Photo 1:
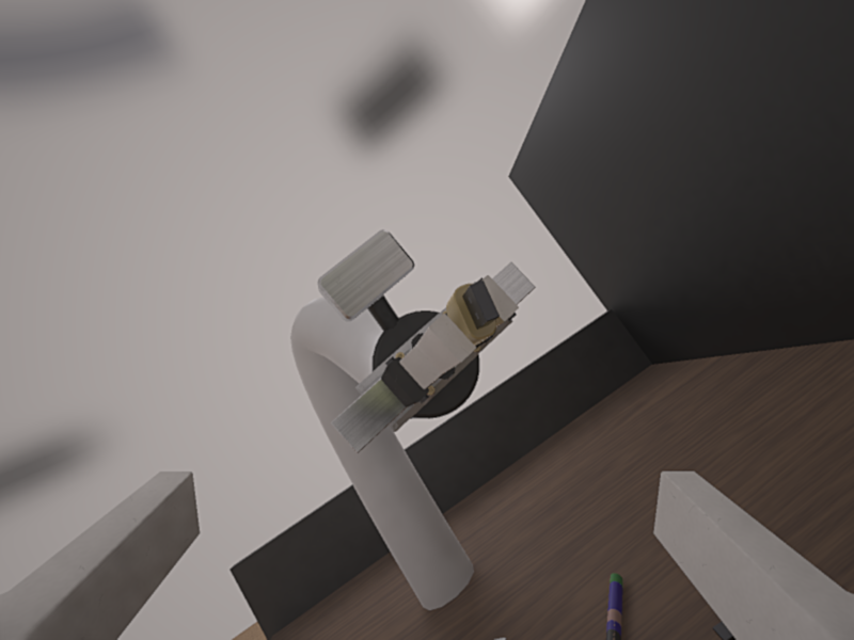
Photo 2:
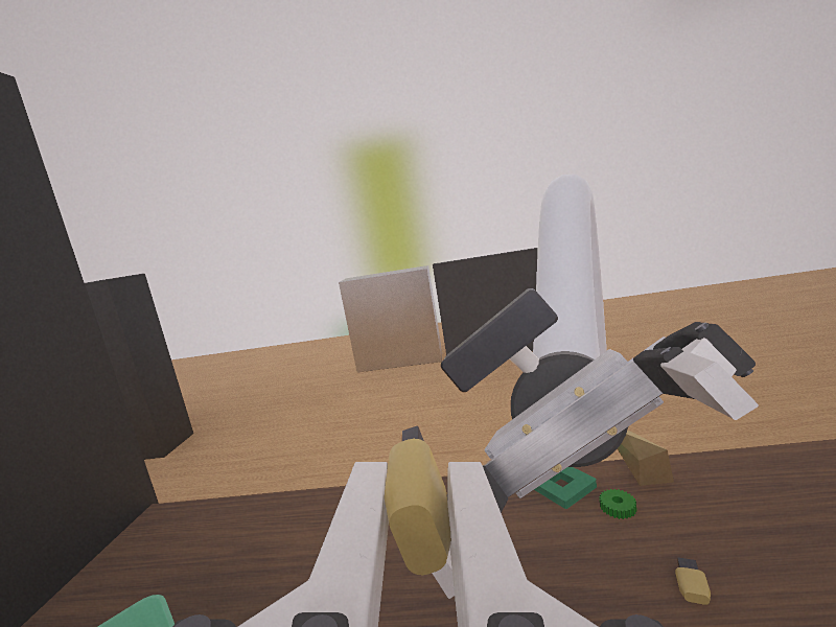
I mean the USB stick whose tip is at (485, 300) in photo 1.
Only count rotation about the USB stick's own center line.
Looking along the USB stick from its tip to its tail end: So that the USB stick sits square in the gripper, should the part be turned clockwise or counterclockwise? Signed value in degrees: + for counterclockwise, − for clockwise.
20
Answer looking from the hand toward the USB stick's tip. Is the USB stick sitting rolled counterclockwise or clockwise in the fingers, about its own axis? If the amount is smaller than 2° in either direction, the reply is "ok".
Counterclockwise
